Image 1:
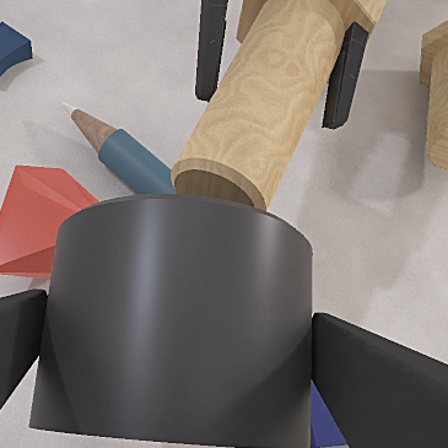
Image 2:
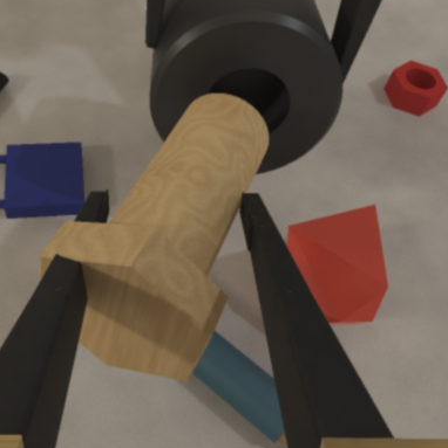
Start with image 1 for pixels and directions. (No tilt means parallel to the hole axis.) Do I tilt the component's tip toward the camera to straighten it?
No.
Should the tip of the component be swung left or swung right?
It should be swung right.
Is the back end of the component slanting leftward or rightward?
It slants rightward.
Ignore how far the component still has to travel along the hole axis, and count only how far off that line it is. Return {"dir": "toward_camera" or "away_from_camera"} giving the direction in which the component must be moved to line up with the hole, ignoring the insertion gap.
{"dir": "toward_camera"}
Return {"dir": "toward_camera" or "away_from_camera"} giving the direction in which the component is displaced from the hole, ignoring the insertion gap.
{"dir": "away_from_camera"}
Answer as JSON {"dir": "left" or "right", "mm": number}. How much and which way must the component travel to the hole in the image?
{"dir": "left", "mm": 7.3}
